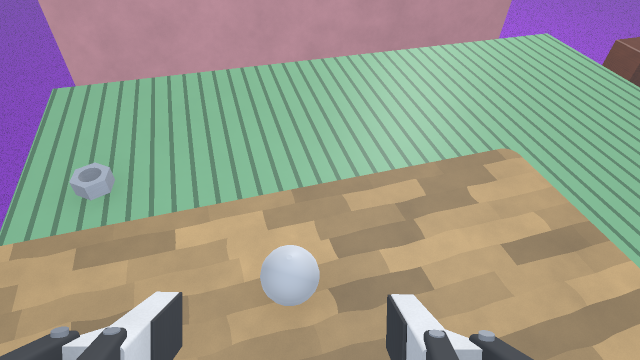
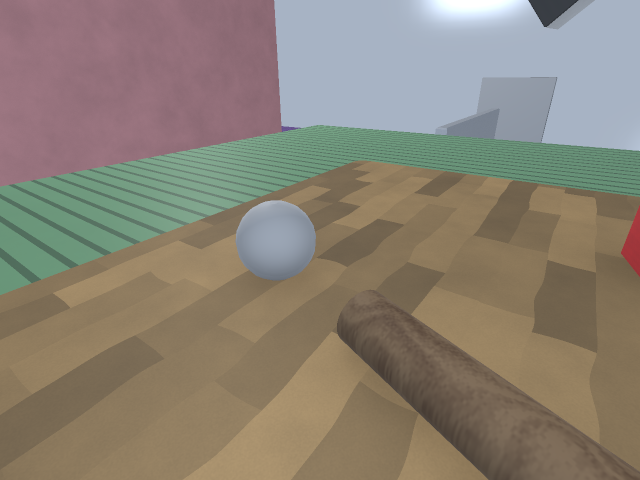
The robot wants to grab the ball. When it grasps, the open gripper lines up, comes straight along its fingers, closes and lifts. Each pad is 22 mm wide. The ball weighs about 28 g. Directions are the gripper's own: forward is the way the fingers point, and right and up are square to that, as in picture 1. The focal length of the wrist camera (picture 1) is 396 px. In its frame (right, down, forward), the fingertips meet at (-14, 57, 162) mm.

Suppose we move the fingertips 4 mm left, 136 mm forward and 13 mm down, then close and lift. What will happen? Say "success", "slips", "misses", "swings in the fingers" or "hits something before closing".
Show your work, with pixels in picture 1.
Open fingertips: (236, 263) and (346, 264)
Their height above the table: 30 mm
Way in: clear.
The fingers overlap it by 21 mm from their tips.
Width at the pads: 43 mm
Once gripped, the pads press on it head-on.
Weight: about 28 g
Center of mass: (290, 275)
The pads can hold that.
Answer: success
